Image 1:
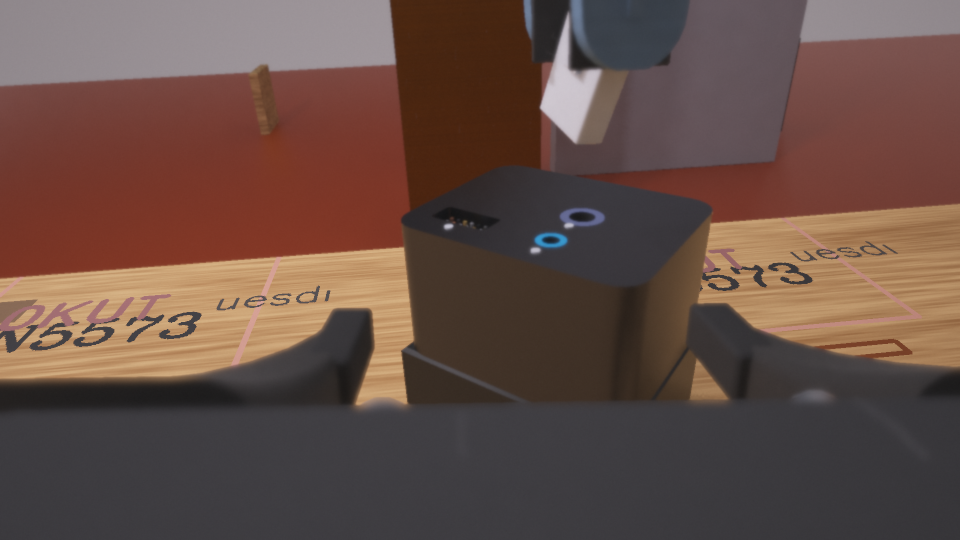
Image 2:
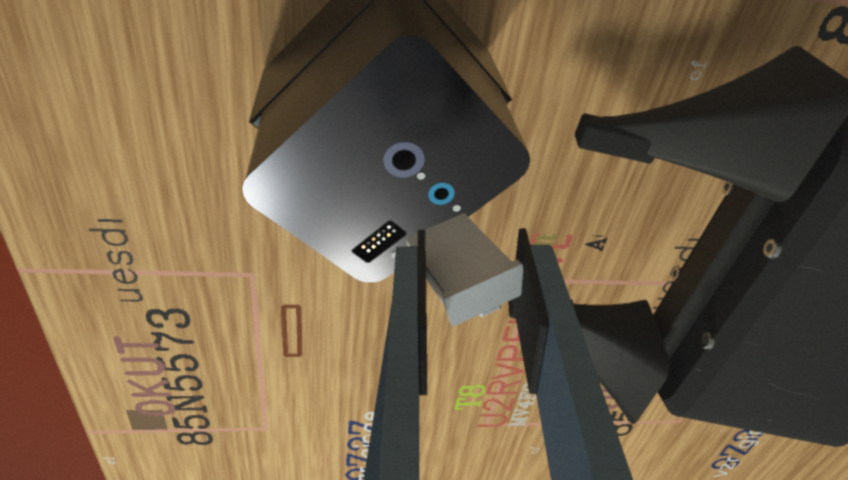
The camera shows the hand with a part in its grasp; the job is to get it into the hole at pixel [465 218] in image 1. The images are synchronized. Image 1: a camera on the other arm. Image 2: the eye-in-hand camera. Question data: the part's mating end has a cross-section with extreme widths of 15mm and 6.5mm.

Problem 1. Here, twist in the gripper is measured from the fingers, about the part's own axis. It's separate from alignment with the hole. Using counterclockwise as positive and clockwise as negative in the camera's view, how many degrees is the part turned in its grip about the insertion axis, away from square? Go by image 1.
+15°

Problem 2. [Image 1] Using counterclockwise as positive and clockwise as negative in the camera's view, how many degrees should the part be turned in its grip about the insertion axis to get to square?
-15°

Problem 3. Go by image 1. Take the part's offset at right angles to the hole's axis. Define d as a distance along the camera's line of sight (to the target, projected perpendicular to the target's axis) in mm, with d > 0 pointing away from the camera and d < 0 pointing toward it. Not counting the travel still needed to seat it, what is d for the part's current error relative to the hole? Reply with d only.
-7.9

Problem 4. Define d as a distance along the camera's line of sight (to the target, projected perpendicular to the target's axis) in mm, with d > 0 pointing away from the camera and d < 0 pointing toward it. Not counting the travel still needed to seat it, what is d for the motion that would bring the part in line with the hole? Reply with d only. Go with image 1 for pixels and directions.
7.9

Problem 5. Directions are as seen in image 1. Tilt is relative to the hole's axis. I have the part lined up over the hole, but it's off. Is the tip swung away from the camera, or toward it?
Away from the camera.

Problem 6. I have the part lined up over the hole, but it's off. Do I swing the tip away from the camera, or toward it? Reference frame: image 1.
Toward the camera.

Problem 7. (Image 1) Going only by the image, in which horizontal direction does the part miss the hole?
Rightward

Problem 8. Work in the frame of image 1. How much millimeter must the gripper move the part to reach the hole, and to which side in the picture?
23.0 mm to the left

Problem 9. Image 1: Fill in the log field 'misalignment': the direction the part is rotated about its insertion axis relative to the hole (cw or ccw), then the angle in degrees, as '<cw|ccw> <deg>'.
cw 28

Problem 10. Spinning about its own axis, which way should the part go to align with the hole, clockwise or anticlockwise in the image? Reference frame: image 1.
It should go anticlockwise.

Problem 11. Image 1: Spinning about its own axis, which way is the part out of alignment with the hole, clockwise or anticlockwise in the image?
It's out clockwise.

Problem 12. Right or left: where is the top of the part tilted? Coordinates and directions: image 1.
right
